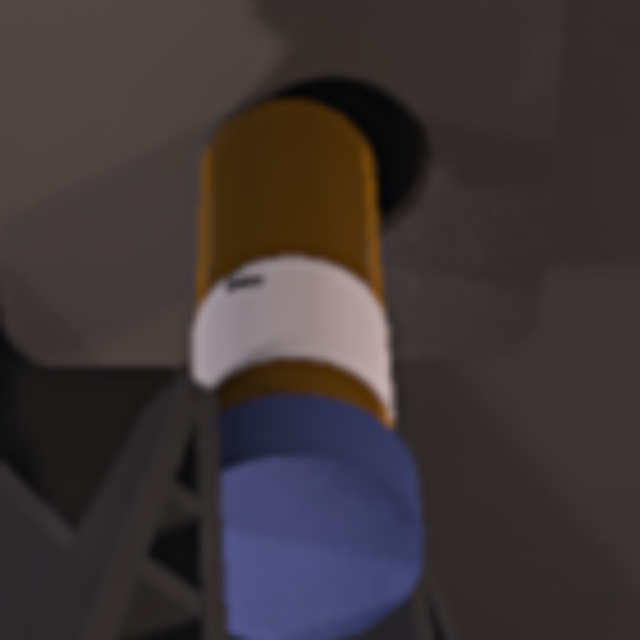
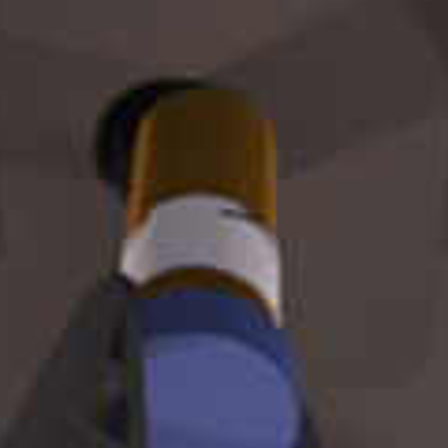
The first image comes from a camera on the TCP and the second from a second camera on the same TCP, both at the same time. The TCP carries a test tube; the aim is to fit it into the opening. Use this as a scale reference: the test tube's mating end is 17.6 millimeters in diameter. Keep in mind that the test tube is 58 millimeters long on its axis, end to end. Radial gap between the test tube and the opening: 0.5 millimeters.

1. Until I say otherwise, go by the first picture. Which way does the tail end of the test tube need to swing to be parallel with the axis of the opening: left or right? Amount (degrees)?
0°
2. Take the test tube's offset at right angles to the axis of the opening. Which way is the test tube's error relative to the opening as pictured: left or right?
Left
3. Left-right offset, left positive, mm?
4.5 mm
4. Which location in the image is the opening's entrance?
(330, 164)
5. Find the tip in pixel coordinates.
(286, 171)
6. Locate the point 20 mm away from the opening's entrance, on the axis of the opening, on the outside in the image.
(336, 277)
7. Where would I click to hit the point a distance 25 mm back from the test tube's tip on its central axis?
(289, 316)
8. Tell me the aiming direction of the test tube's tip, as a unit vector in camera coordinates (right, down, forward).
[-0.01, -0.69, 0.72]
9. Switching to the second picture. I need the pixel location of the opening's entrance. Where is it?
(171, 149)
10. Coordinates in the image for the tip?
(206, 146)
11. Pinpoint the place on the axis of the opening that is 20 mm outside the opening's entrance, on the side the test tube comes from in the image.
(164, 230)
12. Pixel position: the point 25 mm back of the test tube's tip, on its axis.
(201, 248)
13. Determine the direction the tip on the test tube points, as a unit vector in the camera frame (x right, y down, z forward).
[0.03, -0.62, 0.78]
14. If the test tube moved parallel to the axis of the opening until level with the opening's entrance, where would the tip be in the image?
(206, 145)
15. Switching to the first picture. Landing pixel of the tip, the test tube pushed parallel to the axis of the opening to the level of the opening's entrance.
(286, 170)
